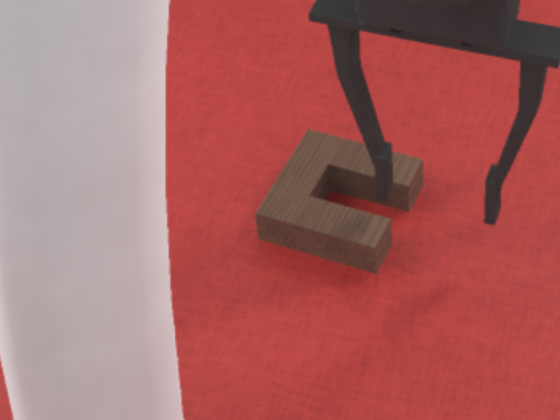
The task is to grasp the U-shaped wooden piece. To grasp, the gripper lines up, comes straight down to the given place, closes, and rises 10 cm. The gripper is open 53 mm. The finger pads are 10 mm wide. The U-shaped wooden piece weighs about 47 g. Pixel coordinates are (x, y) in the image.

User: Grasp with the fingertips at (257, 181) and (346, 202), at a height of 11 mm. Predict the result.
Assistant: It's held firmly, and lifts cleanly.
